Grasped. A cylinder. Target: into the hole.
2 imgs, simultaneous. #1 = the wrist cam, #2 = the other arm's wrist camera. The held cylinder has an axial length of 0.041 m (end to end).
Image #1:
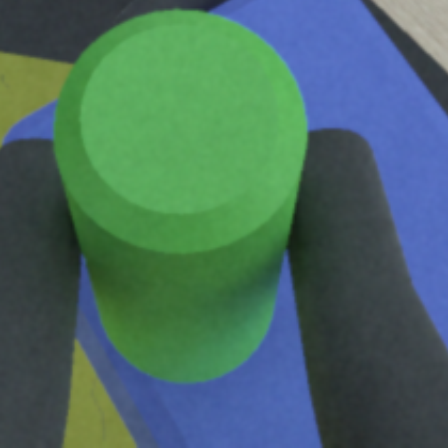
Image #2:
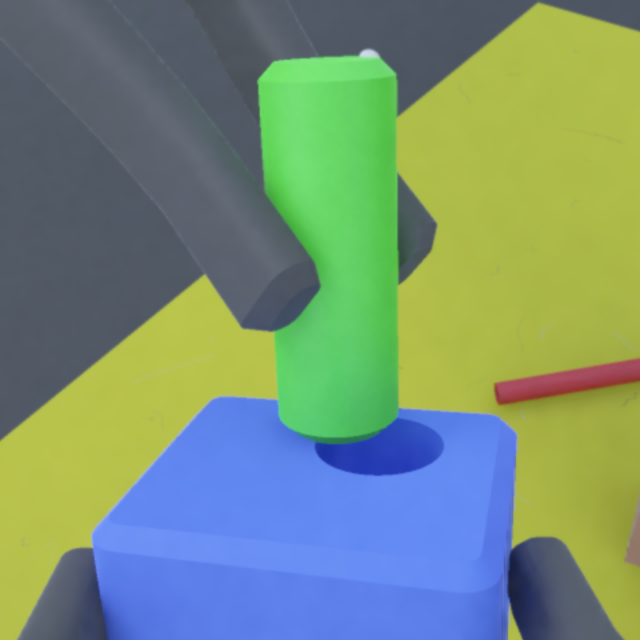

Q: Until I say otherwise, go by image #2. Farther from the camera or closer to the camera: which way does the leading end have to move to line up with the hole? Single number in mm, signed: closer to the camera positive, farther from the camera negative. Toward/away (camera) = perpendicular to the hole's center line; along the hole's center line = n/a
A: 5.5

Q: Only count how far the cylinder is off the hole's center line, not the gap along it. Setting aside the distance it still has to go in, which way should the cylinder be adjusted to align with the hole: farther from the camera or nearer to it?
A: Nearer
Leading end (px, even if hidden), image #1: (185, 294)
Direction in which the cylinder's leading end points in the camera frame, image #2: [0.04, 0.93, 0.36]
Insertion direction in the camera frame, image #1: [0.03, 0.50, 0.87]
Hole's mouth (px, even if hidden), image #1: (193, 207)
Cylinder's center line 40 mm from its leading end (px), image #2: (326, 73)
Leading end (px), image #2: (339, 423)
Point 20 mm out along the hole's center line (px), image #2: (376, 274)
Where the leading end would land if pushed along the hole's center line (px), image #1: (185, 294)
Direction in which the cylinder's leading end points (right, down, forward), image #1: [0.03, 0.50, 0.87]

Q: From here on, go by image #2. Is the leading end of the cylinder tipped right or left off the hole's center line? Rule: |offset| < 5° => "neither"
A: neither

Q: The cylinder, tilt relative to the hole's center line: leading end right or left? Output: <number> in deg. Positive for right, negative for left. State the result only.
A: 0.0
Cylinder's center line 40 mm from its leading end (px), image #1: (179, 124)

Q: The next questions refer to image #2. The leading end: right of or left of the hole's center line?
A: Left
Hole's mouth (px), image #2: (379, 444)
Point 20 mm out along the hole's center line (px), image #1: (192, 125)
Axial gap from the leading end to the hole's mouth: 0.2 mm
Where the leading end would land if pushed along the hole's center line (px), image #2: (339, 424)
